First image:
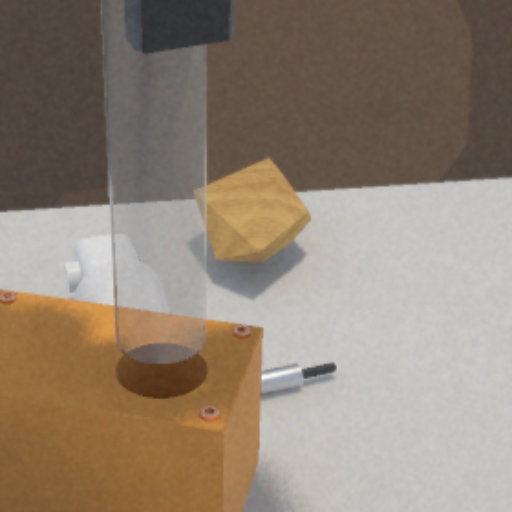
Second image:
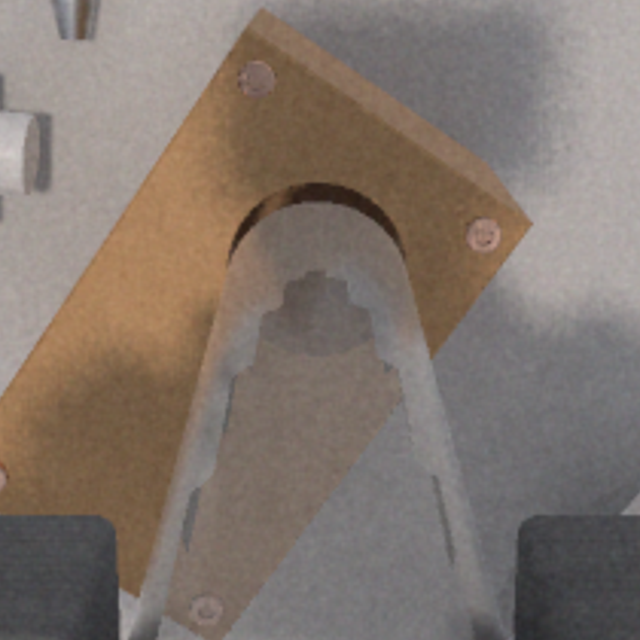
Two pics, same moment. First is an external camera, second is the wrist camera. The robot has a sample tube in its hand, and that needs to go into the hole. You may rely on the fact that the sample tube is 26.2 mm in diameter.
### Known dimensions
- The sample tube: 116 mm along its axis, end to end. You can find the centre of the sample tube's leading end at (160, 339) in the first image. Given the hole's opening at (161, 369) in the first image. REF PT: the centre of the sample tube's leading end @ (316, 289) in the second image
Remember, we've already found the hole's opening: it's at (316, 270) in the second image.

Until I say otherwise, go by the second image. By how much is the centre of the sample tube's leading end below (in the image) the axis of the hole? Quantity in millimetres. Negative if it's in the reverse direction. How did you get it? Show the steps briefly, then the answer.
Leading end at (316, 289), hole at (316, 270)
Gap along the axis ≈ 10.9 mm
Pushed straight in, it lands at (316, 270)
Its miss has a component of 0.0 px toward the top of the picture
Scale that way ≈ 6.39 px/mm
Offset = 0.0 / 6.39 = 0.0 mm
So: 0.0
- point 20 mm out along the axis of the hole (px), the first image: (160, 314)
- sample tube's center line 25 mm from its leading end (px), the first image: (159, 267)
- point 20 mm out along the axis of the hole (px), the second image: (316, 307)
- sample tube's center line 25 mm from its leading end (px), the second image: (316, 343)
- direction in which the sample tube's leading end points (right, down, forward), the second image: [0.00, -0.25, 0.97]
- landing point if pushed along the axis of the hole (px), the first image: (161, 369)
